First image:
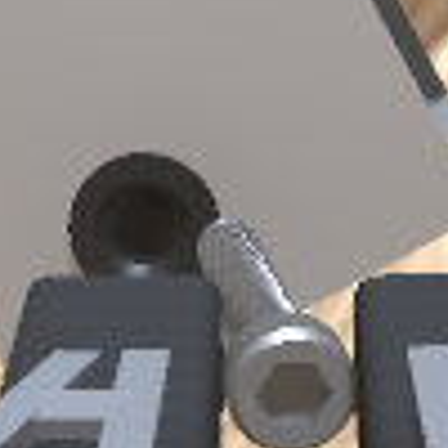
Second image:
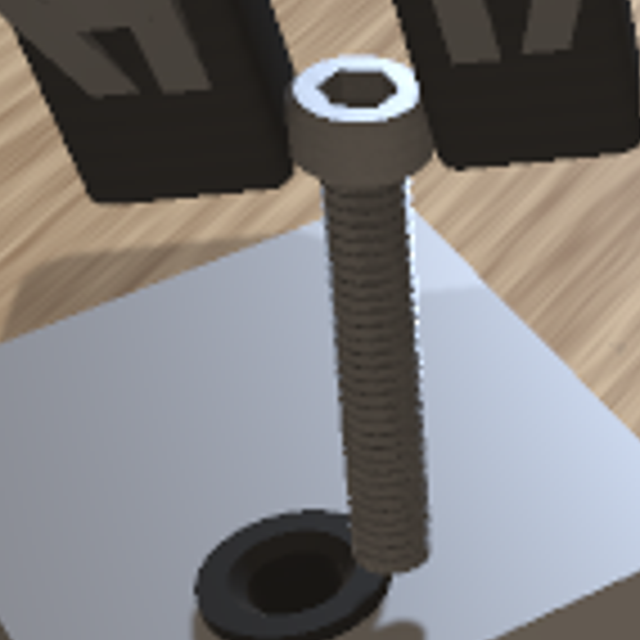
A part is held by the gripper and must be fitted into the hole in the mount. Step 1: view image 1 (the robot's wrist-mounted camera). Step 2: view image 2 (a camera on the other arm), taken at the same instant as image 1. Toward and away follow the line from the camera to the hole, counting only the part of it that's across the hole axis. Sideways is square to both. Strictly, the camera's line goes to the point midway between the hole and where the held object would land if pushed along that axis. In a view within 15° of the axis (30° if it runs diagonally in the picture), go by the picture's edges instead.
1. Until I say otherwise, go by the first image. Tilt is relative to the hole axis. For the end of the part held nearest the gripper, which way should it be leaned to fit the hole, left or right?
left
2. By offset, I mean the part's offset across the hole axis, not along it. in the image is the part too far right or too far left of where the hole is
too far right
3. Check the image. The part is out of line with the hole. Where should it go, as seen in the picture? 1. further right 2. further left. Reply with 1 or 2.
2
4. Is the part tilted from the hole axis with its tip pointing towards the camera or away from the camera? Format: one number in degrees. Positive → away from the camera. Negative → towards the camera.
2
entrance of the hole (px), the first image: (143, 230)
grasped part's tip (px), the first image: (227, 248)
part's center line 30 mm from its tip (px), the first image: (287, 379)
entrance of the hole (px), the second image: (291, 571)
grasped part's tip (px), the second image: (391, 551)
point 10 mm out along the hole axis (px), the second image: (252, 447)
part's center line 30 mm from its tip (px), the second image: (361, 132)
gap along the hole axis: 1.6 mm
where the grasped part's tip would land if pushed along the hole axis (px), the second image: (397, 571)
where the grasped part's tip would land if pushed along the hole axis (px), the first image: (228, 242)
